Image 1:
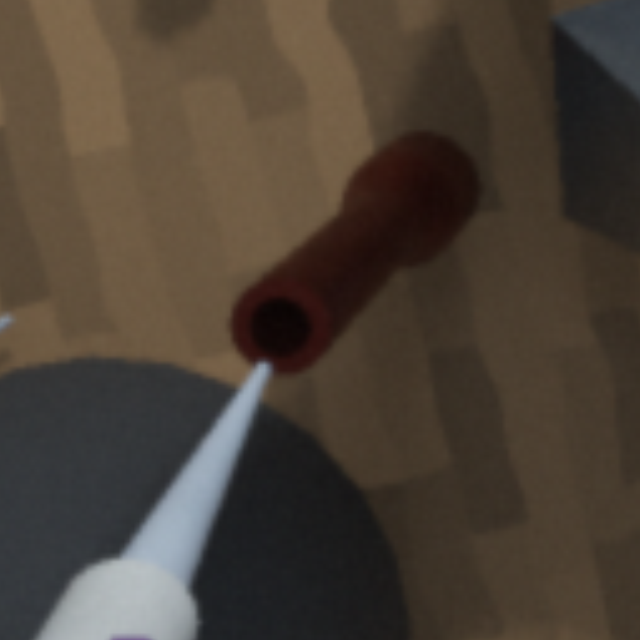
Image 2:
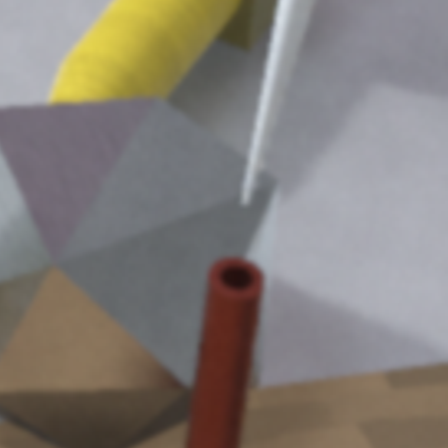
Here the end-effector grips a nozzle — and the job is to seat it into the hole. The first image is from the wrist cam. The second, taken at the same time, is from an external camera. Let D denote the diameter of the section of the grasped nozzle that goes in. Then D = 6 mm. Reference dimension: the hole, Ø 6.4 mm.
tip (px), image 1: (263, 368)
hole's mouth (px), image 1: (280, 327)
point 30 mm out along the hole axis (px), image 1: (203, 402)
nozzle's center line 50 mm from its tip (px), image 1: (142, 594)
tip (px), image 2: (246, 202)
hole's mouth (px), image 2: (236, 277)
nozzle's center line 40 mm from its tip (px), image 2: (289, 28)
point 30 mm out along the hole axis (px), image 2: (253, 158)
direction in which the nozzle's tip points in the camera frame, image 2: [-0.07, 0.80, 0.60]
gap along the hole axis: 1.7 cm
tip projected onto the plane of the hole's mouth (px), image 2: (236, 268)
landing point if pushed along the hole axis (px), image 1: (302, 329)

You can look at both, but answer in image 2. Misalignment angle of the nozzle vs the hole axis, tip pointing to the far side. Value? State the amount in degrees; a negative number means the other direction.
-4

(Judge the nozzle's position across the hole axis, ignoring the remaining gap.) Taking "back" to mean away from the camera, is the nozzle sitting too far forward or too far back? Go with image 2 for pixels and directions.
too far back

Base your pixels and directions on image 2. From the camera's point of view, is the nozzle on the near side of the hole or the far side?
The far side.

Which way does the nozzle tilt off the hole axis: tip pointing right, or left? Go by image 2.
left
